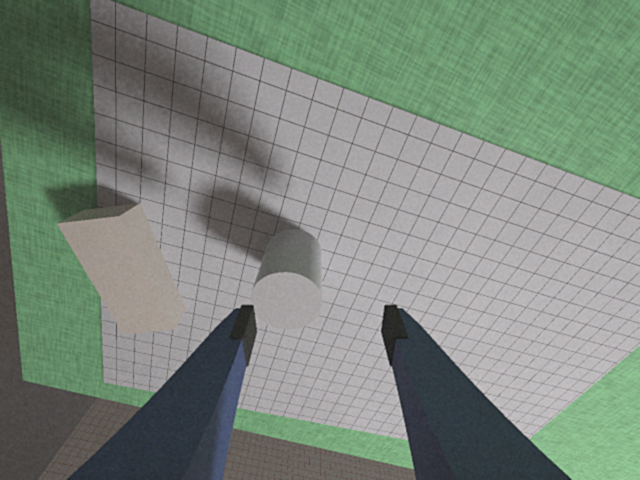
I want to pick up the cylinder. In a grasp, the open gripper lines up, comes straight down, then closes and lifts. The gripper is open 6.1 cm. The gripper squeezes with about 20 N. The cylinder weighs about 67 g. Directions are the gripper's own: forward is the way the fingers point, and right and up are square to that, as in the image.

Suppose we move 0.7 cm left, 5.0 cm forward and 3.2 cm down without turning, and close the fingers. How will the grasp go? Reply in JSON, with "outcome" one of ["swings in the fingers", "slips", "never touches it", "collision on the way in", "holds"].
{"outcome": "slips"}

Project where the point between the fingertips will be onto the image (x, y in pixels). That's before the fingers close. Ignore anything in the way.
(308, 302)

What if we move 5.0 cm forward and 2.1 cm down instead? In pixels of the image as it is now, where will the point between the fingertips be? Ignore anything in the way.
(319, 289)

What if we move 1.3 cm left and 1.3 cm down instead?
(292, 338)

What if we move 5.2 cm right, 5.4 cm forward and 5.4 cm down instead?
(389, 322)
